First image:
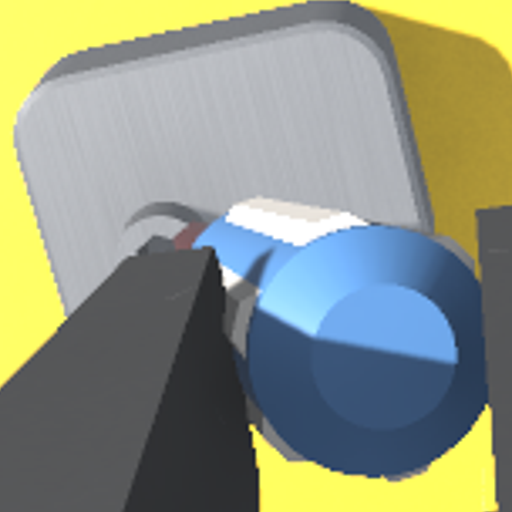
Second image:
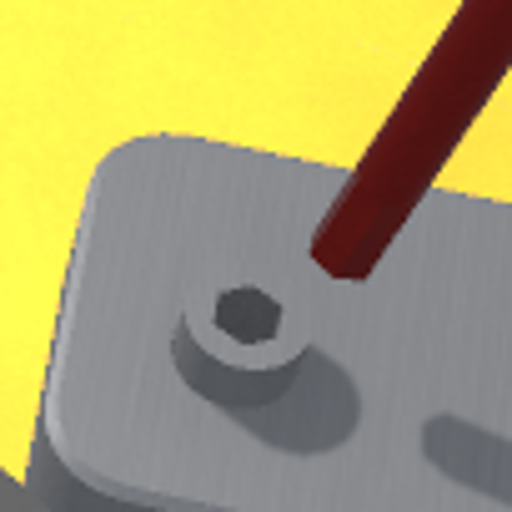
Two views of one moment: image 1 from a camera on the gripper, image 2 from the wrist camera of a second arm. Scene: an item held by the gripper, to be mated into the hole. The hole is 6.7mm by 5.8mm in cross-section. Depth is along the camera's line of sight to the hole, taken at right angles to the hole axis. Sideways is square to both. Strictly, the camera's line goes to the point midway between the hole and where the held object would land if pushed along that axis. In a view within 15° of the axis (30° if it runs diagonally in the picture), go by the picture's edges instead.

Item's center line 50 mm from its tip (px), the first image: [229, 265]
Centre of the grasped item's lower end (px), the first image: [197, 245]
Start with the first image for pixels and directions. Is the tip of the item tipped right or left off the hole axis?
Left
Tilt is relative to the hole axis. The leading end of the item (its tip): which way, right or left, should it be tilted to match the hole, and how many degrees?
Right, 4°
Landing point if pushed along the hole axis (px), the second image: [320, 305]
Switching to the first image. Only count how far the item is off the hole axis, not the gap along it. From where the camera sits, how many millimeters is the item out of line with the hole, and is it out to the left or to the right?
4 mm, to the right
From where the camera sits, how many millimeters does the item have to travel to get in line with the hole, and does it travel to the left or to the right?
4 mm, to the left
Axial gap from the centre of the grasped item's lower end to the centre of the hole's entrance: 7 mm
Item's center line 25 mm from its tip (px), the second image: [473, 54]
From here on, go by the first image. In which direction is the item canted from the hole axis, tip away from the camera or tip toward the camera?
Away
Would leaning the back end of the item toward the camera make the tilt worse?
Yes
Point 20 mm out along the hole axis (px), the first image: [141, 311]
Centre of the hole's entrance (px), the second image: [248, 315]
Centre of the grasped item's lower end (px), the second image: [337, 259]
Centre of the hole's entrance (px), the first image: [161, 258]
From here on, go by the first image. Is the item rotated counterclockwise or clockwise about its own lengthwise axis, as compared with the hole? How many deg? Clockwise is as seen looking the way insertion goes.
Clockwise, 5 degrees
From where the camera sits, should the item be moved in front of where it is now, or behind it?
behind
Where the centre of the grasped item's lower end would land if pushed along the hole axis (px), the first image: [202, 228]
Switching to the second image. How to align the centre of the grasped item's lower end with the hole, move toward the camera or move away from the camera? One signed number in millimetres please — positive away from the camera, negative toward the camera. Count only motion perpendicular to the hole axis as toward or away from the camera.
-4
